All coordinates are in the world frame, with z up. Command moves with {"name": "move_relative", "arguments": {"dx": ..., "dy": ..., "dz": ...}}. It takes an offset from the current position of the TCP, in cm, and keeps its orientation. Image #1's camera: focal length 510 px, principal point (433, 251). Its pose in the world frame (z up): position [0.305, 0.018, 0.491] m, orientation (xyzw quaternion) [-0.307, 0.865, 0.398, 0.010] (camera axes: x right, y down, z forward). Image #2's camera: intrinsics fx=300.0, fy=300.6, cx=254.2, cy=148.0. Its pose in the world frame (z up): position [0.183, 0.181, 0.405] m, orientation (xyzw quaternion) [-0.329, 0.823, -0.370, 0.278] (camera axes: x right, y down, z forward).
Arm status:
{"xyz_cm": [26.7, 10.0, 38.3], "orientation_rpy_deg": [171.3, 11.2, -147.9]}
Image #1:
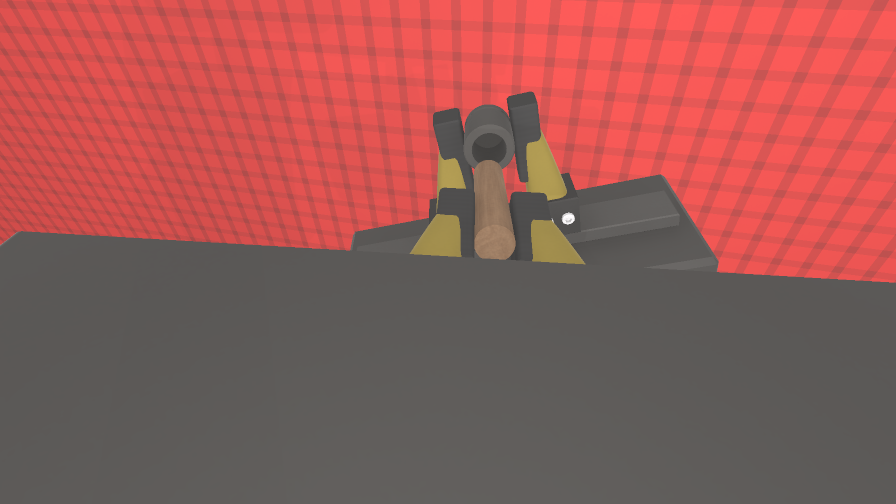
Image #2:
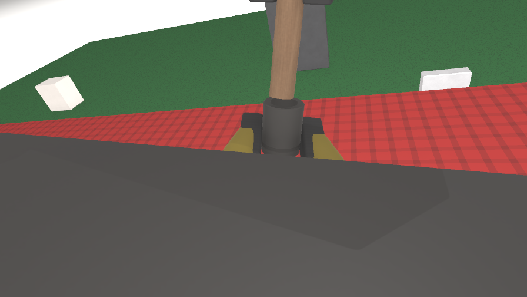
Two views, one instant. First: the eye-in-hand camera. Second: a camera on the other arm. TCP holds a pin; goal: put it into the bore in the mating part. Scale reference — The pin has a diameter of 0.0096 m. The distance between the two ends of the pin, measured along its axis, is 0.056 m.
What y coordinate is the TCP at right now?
10.0 cm
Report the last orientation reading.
[171.3, 11.2, -147.9]
